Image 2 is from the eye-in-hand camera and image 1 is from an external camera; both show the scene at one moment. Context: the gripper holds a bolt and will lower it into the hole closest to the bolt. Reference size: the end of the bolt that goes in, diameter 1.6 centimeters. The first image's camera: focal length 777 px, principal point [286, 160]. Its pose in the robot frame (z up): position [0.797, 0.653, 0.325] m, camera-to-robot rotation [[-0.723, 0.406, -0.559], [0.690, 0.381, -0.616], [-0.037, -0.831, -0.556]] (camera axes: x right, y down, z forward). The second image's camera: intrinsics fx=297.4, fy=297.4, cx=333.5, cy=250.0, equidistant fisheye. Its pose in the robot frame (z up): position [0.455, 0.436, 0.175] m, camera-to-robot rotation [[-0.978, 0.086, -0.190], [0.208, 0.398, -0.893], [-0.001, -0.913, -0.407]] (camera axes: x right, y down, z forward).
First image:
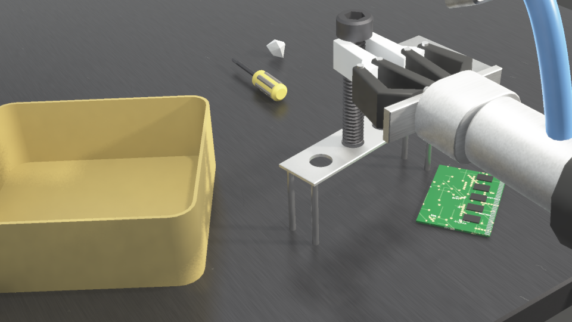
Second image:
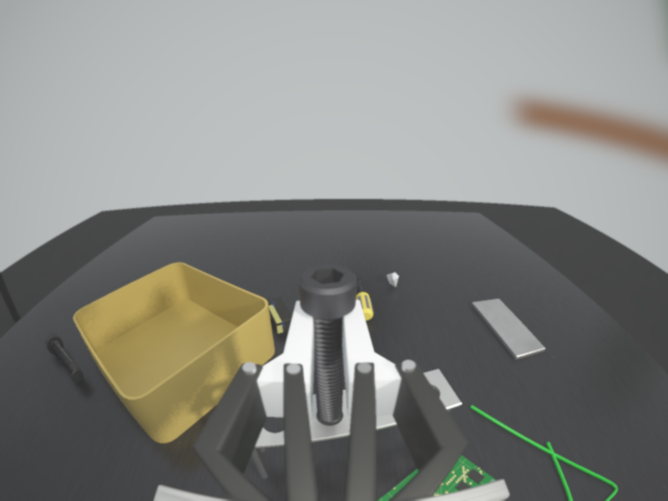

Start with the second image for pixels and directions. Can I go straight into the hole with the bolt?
Yes. It's lined up and straight, so push it straight in.
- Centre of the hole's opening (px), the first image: [352, 141]
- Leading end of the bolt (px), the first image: [352, 139]
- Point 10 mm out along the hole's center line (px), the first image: [352, 130]
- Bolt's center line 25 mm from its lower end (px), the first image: [353, 110]
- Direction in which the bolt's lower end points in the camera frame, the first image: [0.04, 0.83, 0.56]
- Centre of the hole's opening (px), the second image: [329, 414]
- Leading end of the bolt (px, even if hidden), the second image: [329, 413]
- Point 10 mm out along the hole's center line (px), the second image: [329, 405]
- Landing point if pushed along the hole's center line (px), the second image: [329, 414]
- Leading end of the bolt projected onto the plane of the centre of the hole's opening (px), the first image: [352, 141]
